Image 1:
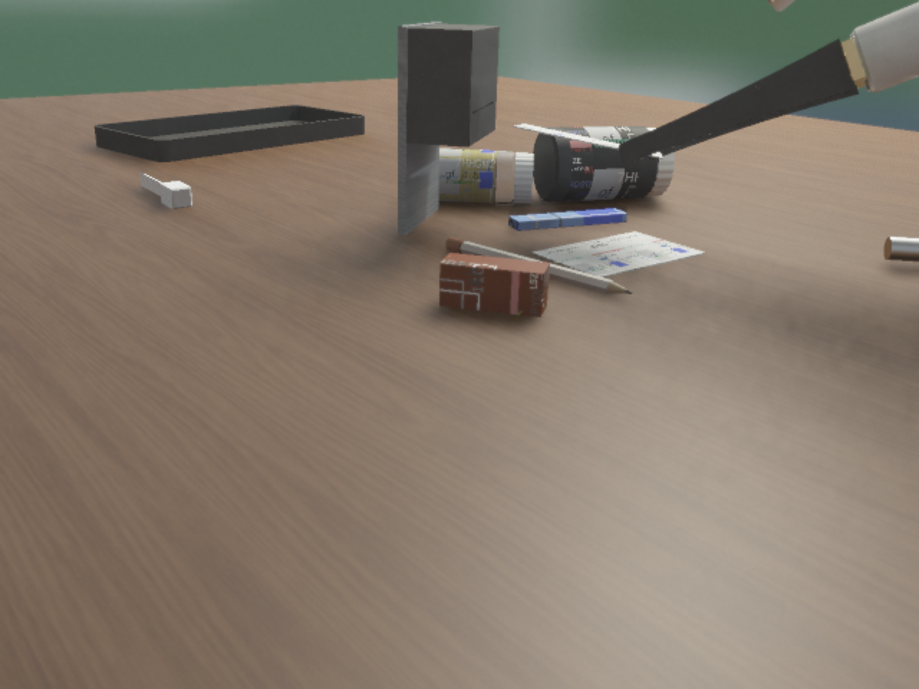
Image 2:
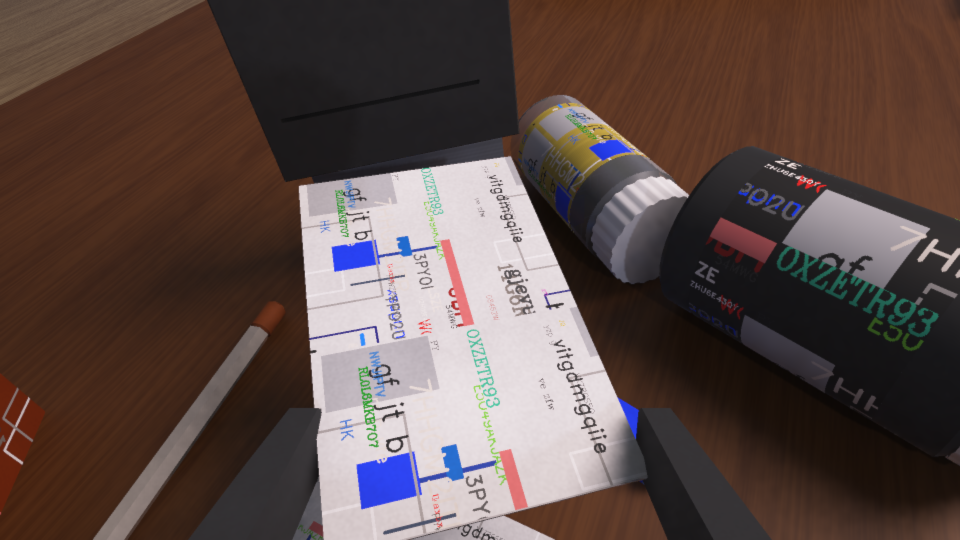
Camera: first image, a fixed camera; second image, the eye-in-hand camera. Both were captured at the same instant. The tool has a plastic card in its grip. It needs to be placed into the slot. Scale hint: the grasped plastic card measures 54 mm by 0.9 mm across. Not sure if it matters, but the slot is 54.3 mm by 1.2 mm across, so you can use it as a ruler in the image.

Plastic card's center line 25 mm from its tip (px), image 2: (426, 242)

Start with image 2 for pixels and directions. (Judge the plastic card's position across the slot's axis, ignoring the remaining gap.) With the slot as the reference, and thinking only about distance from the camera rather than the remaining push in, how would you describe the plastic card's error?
Further from the camera than the target

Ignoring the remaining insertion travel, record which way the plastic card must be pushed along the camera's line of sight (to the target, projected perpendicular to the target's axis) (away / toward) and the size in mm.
Toward, 9.4 mm
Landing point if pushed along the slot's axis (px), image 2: (401, 130)
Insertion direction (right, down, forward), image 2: [-0.19, -0.66, 0.73]
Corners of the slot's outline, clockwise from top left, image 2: (284, 118), (475, 80), (475, 84), (285, 122)
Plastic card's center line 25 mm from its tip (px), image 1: (559, 134)
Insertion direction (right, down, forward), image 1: [-0.97, -0.12, 0.23]
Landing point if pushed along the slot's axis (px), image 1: (483, 123)

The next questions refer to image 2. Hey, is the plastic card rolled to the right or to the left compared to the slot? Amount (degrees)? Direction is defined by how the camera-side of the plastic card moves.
7 degrees right

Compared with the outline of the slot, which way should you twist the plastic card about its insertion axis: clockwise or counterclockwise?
Twist it counterclockwise.
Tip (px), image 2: (408, 171)
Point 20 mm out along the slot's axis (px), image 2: (386, 137)
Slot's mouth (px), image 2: (381, 101)
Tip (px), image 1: (518, 125)

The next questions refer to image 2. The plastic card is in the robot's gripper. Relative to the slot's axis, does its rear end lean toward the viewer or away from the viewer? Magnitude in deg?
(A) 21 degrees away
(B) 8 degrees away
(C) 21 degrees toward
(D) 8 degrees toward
B

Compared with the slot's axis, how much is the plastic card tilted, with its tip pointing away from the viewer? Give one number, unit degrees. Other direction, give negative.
-8

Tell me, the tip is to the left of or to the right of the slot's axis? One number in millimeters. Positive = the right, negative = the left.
4.1
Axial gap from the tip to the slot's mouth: 21.5 mm
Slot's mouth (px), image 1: (483, 107)
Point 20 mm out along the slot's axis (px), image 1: (516, 109)
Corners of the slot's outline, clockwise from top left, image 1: (472, 111), (492, 101), (492, 103), (472, 113)

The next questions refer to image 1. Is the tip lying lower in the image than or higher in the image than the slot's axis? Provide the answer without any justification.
Lower

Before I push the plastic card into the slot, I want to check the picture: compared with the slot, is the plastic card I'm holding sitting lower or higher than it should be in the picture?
lower
